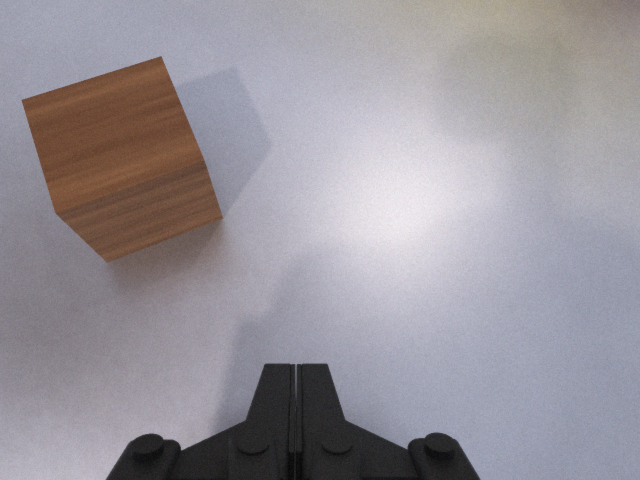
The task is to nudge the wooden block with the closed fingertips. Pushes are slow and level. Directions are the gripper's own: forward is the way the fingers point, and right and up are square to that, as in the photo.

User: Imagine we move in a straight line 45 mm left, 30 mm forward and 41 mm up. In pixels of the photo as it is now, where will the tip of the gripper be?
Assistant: (104, 175)

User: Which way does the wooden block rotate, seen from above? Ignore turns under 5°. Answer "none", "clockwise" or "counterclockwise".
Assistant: clockwise

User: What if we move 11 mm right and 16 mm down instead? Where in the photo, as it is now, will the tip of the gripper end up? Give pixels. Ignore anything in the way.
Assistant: (346, 468)

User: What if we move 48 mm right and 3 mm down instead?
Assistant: (525, 413)
